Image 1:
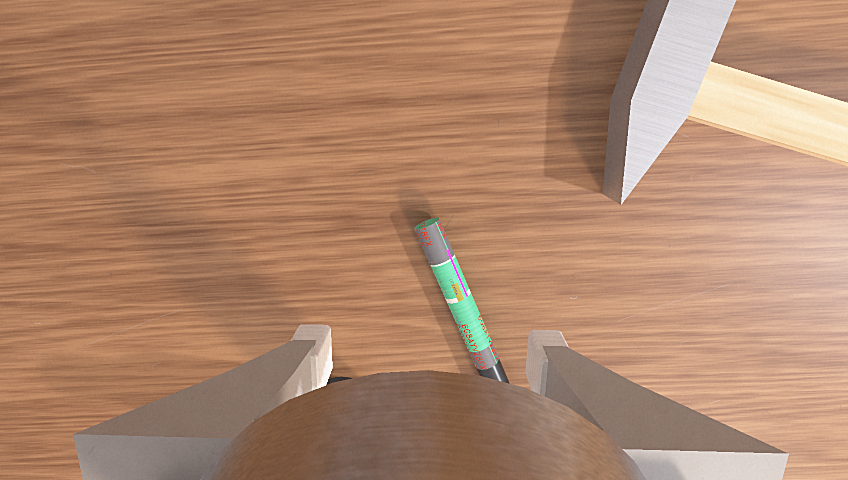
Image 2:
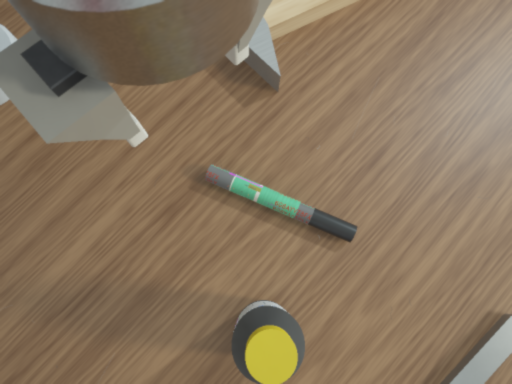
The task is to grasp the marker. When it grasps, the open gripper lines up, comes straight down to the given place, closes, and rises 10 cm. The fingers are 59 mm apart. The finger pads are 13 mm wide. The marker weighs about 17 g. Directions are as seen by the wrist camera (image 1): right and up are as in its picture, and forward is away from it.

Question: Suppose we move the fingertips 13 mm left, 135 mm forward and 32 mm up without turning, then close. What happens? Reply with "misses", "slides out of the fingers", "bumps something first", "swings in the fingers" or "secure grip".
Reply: misses

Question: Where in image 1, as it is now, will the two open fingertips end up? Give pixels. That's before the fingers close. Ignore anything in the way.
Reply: (352, 241) and (454, 243)

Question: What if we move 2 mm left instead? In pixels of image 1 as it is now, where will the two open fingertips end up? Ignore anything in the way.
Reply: (325, 347) and (519, 352)

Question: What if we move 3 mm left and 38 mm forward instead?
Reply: (342, 326) and (497, 329)

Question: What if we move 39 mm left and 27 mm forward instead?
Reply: (238, 331) and (402, 335)

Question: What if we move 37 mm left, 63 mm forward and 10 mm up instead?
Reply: (274, 292) and (411, 296)

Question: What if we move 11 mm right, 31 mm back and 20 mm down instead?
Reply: (351, 460) and (598, 466)

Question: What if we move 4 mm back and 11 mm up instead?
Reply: (329, 313) and (529, 317)

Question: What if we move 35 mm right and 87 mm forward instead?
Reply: (439, 308) and (562, 310)
